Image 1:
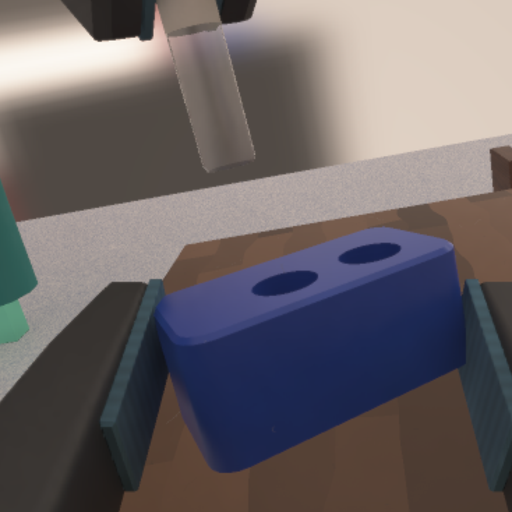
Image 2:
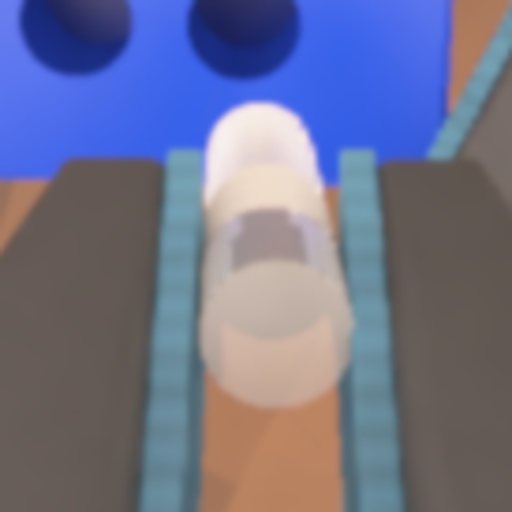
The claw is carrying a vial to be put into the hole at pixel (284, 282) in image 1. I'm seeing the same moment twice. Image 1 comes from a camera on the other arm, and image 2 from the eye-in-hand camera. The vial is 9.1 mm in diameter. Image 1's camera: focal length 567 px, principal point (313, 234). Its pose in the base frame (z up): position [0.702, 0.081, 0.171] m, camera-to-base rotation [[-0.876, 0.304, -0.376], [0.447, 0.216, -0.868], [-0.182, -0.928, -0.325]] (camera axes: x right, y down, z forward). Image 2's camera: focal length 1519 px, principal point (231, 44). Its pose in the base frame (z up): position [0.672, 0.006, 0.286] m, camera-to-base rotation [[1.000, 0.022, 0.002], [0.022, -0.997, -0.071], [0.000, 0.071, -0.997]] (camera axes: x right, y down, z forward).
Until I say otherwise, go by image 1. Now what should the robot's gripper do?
Move the vial 4.3 mm right and 7.2 mm to the near side. Then push it straight in.
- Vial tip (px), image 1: (230, 165)
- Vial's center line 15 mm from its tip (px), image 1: (206, 77)
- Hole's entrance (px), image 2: (243, 24)
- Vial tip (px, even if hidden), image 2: (259, 152)
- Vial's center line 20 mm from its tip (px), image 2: (265, 214)
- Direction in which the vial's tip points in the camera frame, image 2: [0.00, -0.17, 0.99]
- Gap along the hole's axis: 20.4 mm
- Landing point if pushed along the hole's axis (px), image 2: (261, 104)
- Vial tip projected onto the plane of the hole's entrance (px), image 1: (257, 276)
